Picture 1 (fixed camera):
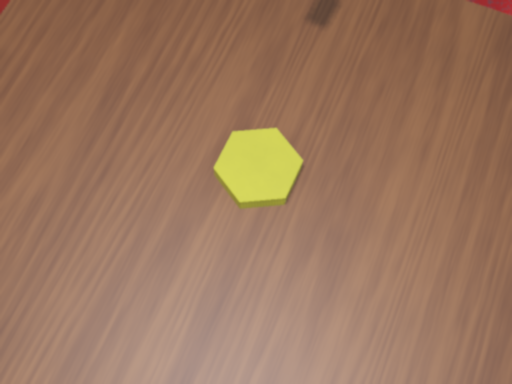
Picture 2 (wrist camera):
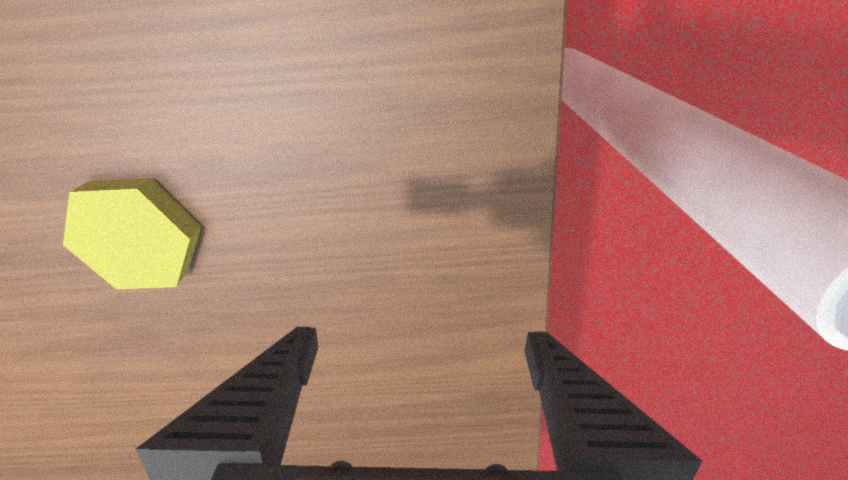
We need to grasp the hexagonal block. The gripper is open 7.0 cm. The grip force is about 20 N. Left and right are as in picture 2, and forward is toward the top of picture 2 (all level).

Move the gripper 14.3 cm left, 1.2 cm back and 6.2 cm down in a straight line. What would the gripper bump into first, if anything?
Nothing
